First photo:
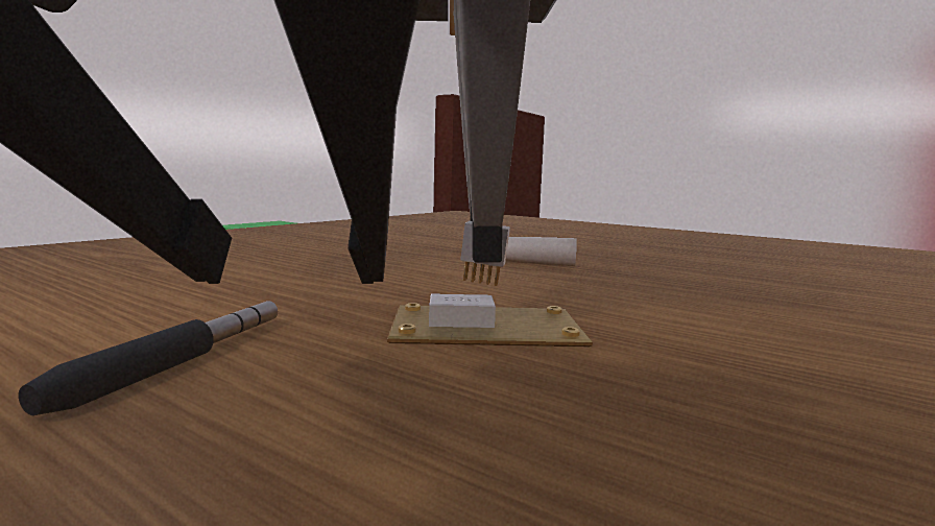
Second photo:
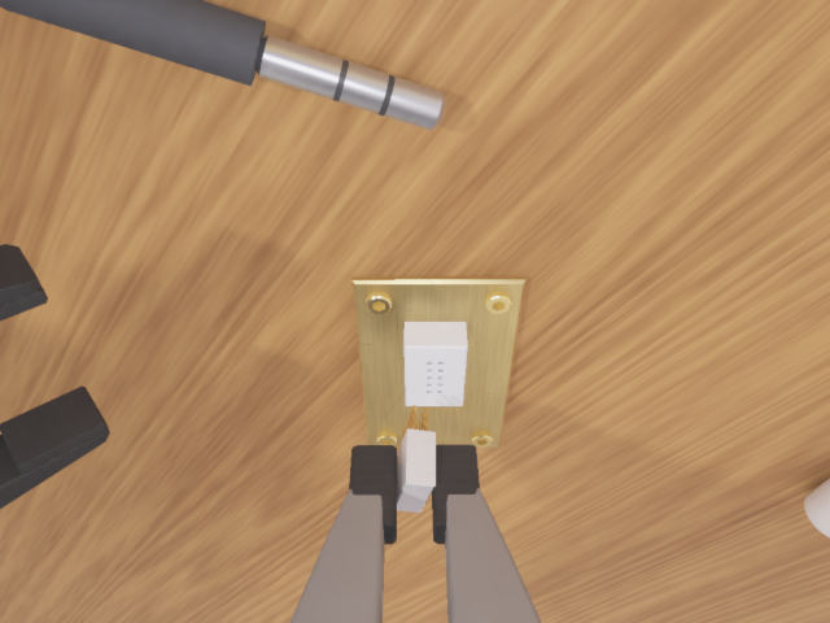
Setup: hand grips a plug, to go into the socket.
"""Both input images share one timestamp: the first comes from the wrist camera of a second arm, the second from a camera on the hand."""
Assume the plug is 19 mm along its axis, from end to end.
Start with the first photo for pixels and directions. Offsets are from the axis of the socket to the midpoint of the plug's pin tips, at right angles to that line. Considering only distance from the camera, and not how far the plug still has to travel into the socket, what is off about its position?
It is too close to the camera

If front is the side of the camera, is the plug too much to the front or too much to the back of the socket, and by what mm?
Too much to the front, 4.2 mm.

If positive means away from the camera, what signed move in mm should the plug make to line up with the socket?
+4.2 mm

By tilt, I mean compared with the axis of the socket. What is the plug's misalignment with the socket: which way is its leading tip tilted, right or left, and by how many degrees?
Left, 5.2 degrees

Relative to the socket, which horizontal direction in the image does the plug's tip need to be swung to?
Right

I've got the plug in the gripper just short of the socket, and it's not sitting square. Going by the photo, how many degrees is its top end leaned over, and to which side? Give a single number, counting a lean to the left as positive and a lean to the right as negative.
-5.2°

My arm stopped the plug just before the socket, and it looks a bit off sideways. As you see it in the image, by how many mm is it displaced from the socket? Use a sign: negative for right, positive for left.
-5.9 mm

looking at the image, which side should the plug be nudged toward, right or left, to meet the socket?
left
